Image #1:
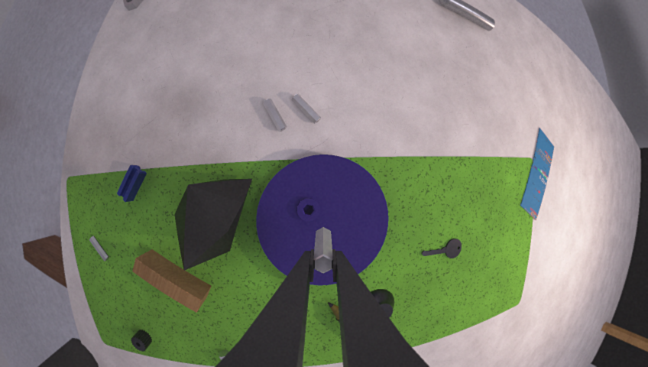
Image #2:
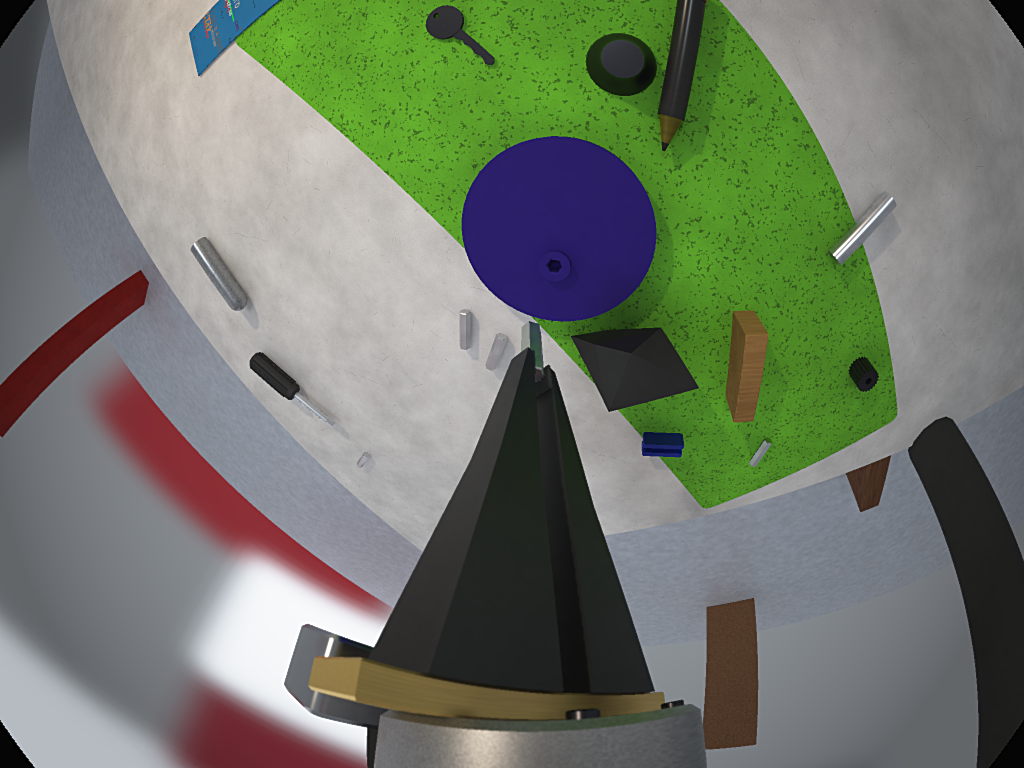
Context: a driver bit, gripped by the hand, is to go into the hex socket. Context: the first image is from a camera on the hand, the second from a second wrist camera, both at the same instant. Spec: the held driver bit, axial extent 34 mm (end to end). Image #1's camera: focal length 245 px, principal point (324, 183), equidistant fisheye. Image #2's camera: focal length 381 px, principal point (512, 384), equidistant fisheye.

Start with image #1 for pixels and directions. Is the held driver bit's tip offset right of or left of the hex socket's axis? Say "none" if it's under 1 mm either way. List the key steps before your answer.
Tip at (323, 234), hex socket at (308, 209)
Gap along the axis ≈ 87.9 mm
Pushed straight in, it lands at (310, 212)
Its miss has a component of 1.8 px right
Scale that way ≈ 1.1 px/mm
Offset = 1.8 / 1.1 = 1.6 mm
Answer: Right
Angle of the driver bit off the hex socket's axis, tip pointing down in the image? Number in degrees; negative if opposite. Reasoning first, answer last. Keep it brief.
Tip at (323, 234)
30 mm back along its center line: (323, 259)
If it were straight, that would be at (332, 250)
The difference has a component of 9.8 px down in the image
At about 2.15 px/mm, that's 9.8 / 2.15 = 4.6 mm
Its back end leans asin(4.6 / 30) = 9° that way, so its tip points up in the image
Answer: -9
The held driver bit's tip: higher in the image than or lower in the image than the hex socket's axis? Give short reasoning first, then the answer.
Tip at (323, 234), hex socket at (308, 209)
Gap along the axis ≈ 87.9 mm
Pushed straight in, it lands at (310, 212)
Its miss has a component of 2.7 px down in the image
Scale that way ≈ 1.09 px/mm
Offset = 2.7 / 1.09 = 2.5 mm
Answer: Lower
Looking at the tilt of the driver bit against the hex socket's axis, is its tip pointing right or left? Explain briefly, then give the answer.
Tip at (323, 234)
30 mm back along its center line: (323, 259)
If it were straight, that would be at (332, 250)
The difference has a component of 9.1 px left
At about 2.27 px/mm, that's 9.1 / 2.27 = 4.0 mm
Its back end leans asin(4.0 / 30) = 8° that way, so its tip points right
Answer: Right
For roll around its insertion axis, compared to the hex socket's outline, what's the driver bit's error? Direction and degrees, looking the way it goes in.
Clockwise 17°
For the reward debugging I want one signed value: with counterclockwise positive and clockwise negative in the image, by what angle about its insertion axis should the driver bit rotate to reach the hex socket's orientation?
17°
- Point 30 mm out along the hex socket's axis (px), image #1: (311, 214)
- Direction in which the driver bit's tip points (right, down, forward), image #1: [0.00, -0.17, 0.98]
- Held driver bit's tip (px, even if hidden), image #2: (531, 329)
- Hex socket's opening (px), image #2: (554, 266)
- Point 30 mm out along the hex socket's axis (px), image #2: (547, 284)
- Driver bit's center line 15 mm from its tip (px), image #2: (531, 347)
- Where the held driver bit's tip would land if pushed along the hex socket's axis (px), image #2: (555, 262)
